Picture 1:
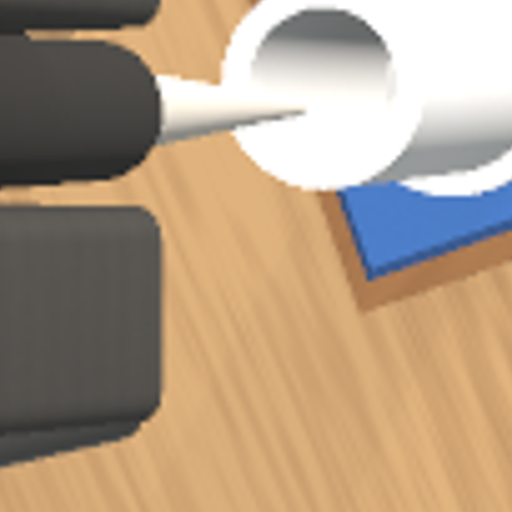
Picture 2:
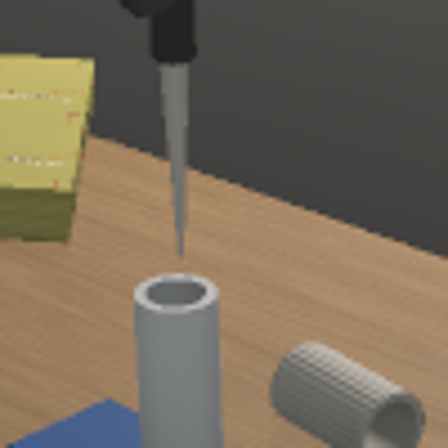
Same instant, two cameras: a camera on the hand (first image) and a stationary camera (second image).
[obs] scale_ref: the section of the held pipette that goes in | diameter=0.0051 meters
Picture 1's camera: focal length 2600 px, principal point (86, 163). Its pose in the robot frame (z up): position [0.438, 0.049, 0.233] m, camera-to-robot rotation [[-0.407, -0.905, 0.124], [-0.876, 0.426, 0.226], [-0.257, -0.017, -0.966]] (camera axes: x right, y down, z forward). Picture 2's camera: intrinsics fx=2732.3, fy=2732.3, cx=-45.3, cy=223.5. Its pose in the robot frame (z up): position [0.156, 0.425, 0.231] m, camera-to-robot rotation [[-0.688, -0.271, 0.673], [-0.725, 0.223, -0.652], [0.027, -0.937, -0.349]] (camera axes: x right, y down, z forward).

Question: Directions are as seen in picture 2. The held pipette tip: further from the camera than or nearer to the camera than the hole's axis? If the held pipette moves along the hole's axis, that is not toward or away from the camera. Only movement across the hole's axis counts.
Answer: Nearer
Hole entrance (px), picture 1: (322, 83)
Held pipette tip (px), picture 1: (299, 108)
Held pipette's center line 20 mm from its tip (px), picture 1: (207, 109)
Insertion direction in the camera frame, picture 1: [0.37, -0.03, 0.93]
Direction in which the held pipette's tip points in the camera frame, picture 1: [0.37, -0.02, 0.93]
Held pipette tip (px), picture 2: (181, 256)
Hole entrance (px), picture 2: (175, 292)
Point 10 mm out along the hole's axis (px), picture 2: (173, 243)
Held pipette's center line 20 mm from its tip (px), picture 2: (177, 155)
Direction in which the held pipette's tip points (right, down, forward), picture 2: [0.07, 0.91, 0.42]
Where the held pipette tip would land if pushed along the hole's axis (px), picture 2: (182, 295)
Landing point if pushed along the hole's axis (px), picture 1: (331, 107)
